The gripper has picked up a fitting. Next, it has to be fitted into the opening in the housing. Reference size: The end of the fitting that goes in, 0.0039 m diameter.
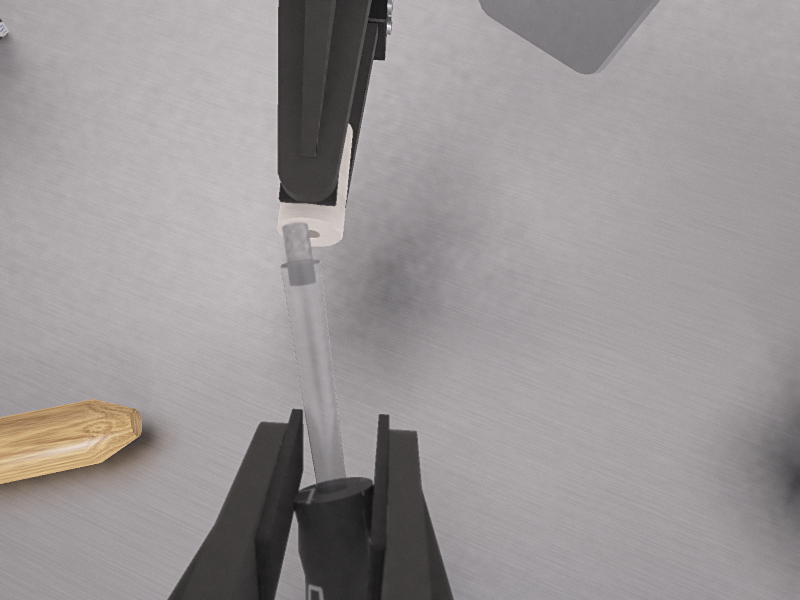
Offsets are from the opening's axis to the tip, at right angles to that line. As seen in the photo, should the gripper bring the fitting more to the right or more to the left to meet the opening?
It should bring it more to the right.

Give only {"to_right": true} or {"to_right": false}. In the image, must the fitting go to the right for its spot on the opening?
{"to_right": true}

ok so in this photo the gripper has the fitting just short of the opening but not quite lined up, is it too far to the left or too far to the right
too far to the left

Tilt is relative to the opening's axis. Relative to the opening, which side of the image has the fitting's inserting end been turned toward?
Left

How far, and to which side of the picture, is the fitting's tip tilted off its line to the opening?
14.6° to the left

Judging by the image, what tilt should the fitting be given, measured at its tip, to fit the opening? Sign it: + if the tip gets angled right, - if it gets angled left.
14.6°

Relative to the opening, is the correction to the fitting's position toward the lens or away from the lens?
Away from the lens

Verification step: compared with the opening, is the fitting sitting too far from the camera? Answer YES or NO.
NO

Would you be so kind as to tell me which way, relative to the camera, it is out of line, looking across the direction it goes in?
Toward the camera

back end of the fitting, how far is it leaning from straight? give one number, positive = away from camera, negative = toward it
+10.1°

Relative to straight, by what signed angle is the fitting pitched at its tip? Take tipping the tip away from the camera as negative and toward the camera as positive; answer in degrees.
+10.1°
